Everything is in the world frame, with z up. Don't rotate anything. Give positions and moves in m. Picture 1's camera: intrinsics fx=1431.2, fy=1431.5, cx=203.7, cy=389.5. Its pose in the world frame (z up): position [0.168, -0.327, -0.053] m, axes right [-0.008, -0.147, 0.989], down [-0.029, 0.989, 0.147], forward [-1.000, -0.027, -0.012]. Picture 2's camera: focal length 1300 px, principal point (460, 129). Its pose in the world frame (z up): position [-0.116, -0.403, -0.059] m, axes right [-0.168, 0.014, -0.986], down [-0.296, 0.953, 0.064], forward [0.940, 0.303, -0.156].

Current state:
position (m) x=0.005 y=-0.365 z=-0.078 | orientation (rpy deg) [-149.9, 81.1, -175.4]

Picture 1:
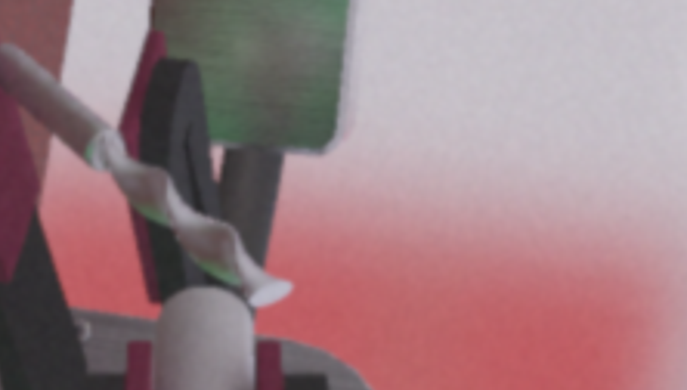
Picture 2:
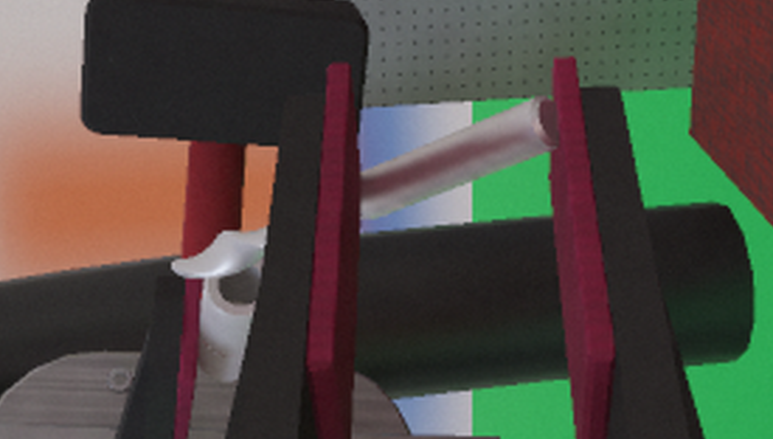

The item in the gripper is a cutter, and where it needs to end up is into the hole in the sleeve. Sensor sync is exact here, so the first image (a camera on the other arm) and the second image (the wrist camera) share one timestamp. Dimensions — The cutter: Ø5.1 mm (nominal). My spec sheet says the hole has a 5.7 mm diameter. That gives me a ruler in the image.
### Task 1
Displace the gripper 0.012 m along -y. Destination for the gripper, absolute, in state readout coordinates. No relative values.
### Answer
x=0.005 y=-0.377 z=-0.078
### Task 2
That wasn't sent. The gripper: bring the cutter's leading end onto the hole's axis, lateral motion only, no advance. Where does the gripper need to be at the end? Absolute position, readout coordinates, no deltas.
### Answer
x=0.005 y=-0.364 z=-0.084
